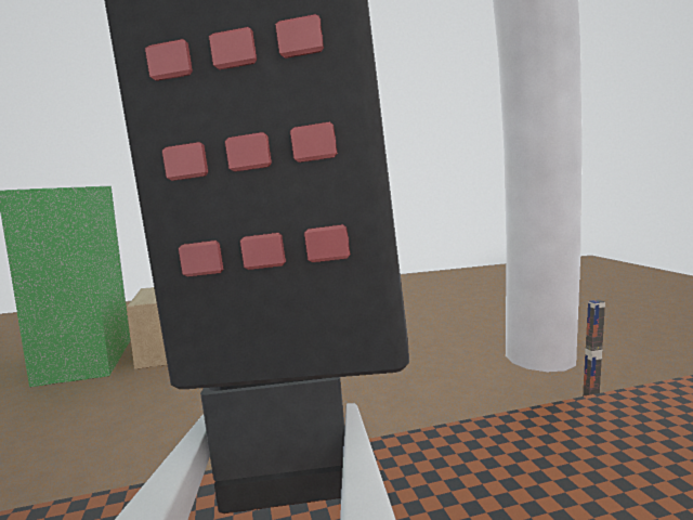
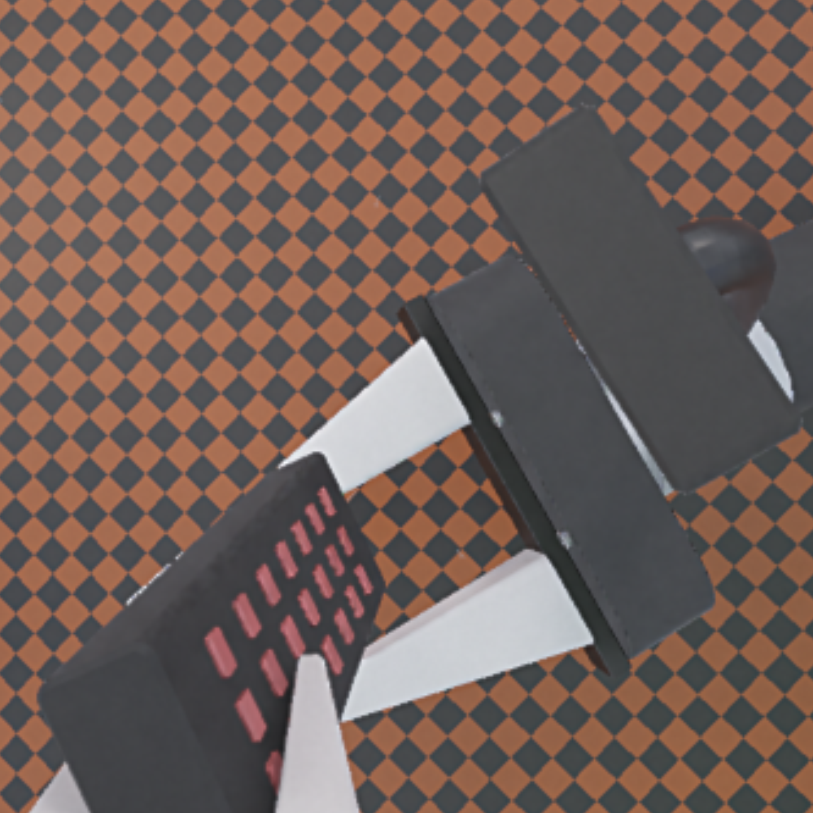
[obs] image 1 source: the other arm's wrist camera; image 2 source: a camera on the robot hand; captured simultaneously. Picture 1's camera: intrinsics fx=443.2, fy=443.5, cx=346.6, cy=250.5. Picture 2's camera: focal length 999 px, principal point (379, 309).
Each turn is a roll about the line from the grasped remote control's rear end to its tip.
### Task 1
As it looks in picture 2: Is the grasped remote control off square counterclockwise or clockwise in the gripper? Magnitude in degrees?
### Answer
22 degrees counterclockwise
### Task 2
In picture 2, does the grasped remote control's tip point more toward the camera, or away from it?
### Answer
Away
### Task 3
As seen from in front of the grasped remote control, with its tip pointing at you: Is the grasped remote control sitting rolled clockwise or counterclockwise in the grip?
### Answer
Clockwise
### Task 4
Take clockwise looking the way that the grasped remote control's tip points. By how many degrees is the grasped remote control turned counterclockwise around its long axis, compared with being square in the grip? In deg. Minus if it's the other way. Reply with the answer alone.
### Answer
22
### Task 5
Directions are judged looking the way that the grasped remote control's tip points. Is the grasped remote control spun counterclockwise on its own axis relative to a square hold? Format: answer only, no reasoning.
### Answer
Yes
